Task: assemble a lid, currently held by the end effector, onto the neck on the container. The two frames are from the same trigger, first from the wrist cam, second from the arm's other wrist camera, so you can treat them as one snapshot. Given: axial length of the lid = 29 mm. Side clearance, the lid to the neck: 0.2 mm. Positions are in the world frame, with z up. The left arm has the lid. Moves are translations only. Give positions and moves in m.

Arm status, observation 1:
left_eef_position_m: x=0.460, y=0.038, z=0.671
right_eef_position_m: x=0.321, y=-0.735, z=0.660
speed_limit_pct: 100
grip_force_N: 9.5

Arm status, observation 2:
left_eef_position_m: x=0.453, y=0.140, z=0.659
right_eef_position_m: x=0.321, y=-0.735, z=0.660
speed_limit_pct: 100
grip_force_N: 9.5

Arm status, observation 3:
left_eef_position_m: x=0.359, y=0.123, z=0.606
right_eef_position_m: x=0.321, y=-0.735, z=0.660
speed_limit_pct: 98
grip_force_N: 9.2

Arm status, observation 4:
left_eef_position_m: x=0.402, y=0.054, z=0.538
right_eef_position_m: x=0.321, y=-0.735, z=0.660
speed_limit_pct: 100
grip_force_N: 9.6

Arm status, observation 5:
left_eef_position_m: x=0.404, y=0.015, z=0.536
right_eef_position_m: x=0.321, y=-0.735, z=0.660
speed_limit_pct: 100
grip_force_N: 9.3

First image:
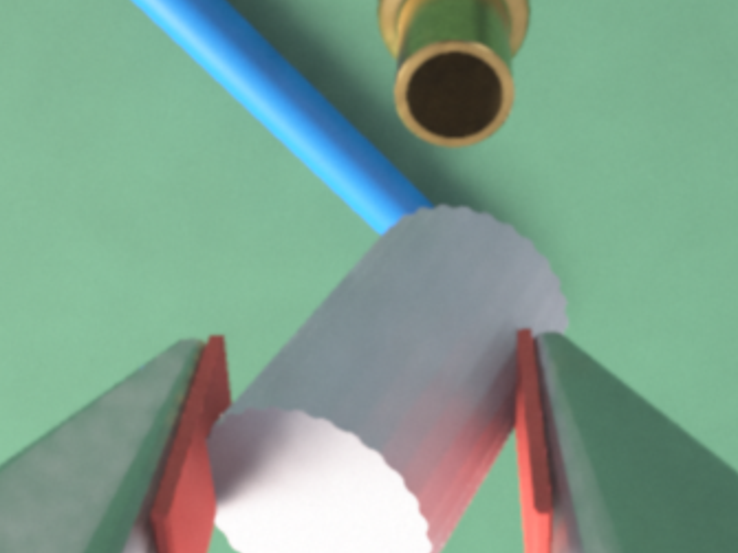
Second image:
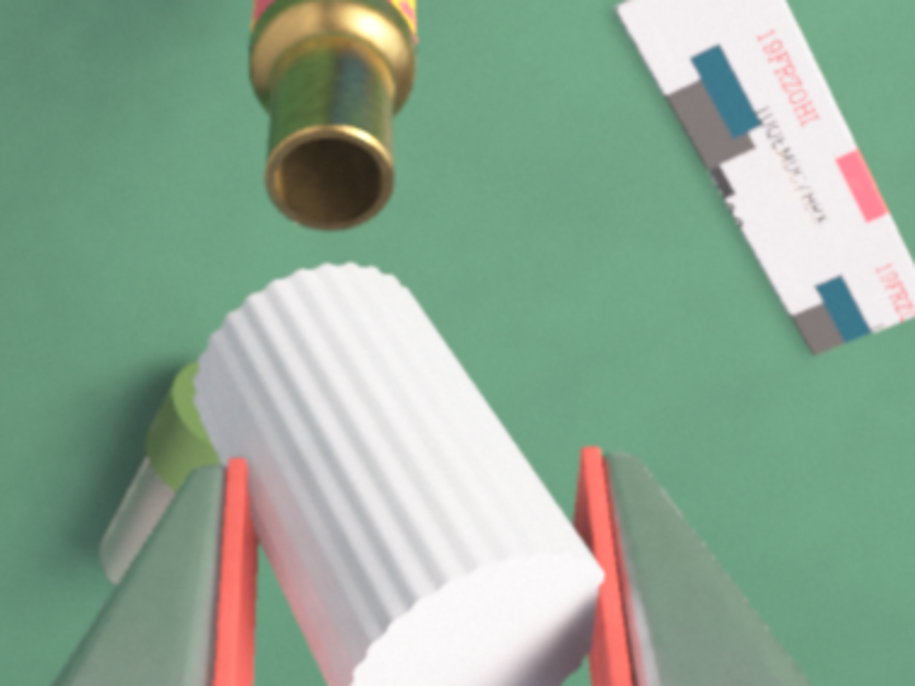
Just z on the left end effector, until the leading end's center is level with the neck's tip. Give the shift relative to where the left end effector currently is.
x=0.000, y=0.000, z=-0.029

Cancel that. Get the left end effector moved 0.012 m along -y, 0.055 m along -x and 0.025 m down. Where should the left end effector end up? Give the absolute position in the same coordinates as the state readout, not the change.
x=0.349, y=0.003, z=0.511

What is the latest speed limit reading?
100%
